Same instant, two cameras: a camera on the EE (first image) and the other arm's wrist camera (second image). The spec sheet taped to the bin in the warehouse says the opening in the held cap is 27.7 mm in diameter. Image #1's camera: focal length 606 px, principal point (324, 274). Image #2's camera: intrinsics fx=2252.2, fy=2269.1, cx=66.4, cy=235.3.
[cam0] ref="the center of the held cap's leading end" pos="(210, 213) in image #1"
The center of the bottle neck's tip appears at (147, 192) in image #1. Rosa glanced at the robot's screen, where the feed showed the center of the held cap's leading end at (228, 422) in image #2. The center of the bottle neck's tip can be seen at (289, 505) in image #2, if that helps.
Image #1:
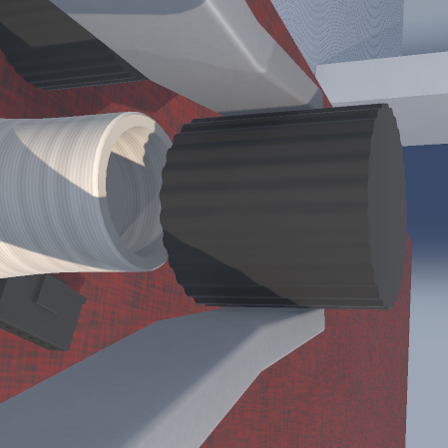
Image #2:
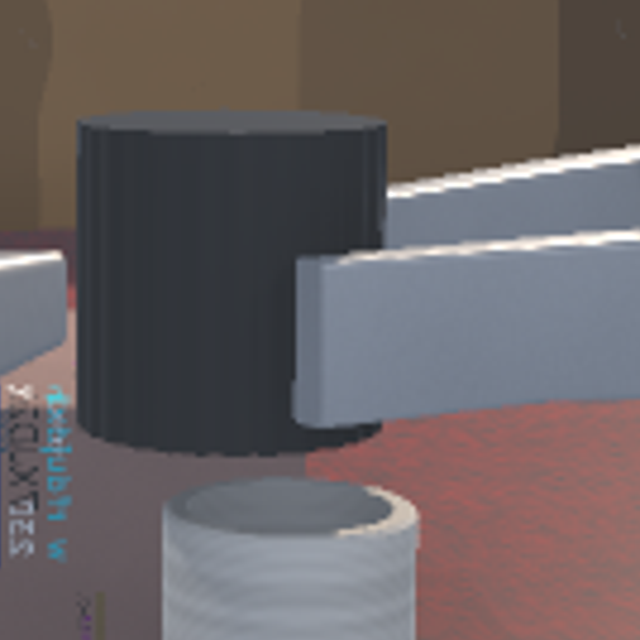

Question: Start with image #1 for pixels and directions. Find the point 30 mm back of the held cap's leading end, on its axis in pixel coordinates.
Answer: (383, 208)
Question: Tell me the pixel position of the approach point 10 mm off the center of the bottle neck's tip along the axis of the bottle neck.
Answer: (201, 190)
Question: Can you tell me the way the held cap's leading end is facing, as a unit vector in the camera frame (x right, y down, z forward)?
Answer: [-0.96, 0.00, 0.29]
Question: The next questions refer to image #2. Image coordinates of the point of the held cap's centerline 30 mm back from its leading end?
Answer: (230, 131)
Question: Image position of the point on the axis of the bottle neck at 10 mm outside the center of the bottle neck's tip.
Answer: (290, 410)
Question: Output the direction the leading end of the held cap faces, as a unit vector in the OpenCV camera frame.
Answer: [0.00, 0.99, 0.13]
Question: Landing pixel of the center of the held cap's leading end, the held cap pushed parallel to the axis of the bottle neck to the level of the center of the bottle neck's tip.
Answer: (227, 505)
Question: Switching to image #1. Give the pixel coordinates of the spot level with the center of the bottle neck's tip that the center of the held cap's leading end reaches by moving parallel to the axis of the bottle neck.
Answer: (165, 214)
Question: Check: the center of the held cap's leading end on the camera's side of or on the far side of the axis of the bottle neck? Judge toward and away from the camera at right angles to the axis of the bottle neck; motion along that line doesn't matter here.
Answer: Far side
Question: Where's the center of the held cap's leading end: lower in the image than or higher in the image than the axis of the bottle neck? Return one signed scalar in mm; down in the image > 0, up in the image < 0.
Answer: 4
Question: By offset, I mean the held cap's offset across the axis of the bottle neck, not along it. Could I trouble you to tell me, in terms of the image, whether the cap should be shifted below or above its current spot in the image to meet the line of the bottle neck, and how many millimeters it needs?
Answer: Above, 4 mm
